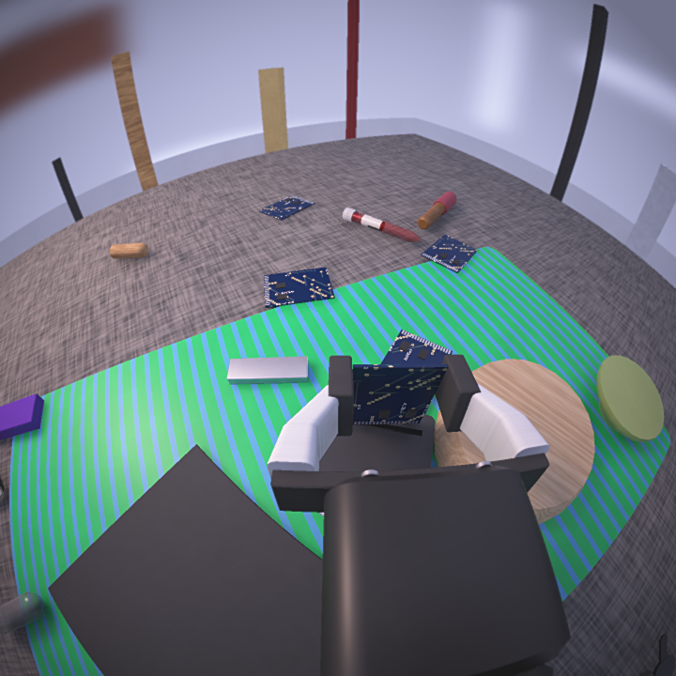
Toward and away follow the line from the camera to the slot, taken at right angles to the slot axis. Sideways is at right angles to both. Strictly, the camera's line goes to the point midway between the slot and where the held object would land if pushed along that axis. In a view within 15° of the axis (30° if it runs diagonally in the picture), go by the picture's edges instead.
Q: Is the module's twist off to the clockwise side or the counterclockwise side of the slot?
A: counterclockwise
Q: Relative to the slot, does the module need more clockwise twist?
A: Yes.
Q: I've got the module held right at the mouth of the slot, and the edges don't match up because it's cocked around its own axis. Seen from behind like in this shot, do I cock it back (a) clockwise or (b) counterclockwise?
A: a
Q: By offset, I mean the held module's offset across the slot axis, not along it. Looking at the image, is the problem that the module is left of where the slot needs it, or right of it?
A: It's left of it.
